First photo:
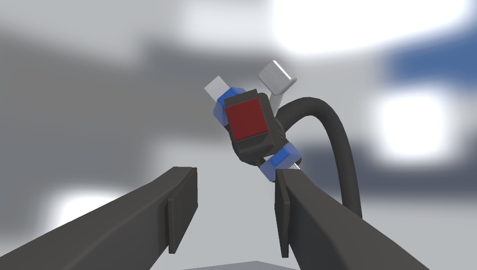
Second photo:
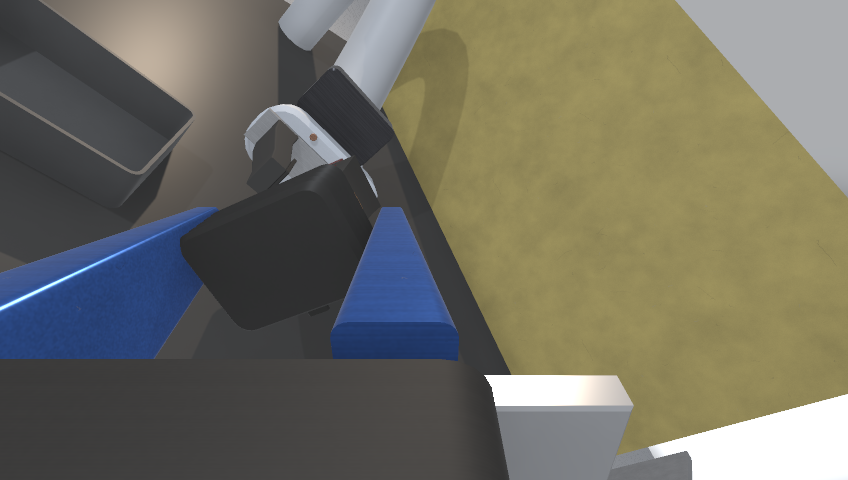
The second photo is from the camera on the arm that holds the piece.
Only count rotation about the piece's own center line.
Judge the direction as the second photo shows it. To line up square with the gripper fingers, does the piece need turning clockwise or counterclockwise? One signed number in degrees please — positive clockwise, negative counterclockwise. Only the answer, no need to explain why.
23.6

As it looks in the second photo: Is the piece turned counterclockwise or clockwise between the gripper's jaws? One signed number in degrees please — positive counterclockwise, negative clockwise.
23.6
